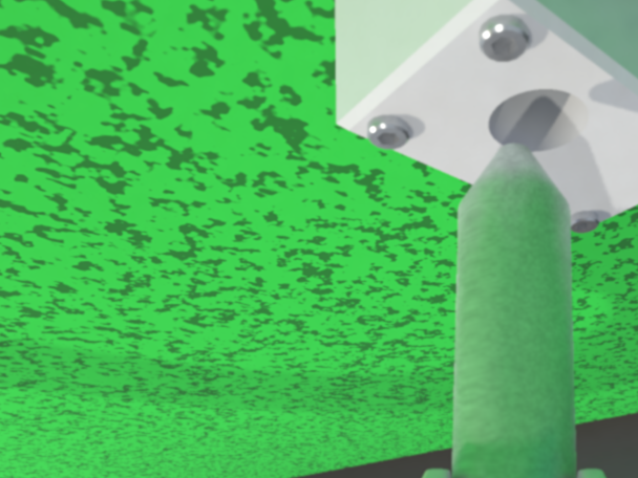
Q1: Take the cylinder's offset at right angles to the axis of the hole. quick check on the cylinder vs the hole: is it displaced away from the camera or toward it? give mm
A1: toward the camera, 7 mm

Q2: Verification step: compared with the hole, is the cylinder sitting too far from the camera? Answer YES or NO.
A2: NO

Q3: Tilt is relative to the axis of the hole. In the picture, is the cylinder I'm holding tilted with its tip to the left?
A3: No

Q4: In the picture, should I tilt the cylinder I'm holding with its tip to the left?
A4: Yes

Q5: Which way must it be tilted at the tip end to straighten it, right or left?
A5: left

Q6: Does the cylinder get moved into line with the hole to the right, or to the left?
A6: right

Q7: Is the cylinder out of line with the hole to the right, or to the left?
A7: left
